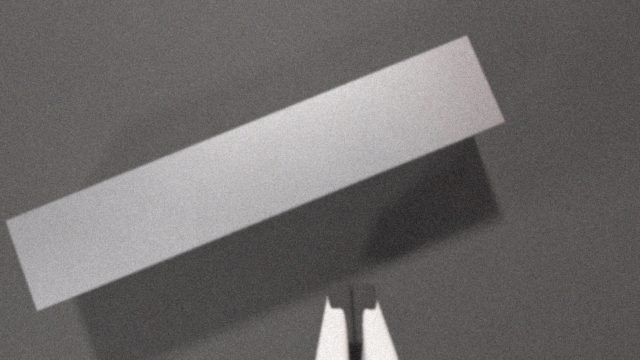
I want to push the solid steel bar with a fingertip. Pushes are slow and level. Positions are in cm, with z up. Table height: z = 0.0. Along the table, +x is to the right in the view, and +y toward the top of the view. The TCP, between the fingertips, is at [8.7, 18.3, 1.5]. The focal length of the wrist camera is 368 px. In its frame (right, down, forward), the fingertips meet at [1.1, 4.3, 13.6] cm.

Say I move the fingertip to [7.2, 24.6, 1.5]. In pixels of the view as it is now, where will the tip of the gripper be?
[309, 127]

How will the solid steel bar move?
It slides, and turns counterclockwise by about 20° (seen from above).
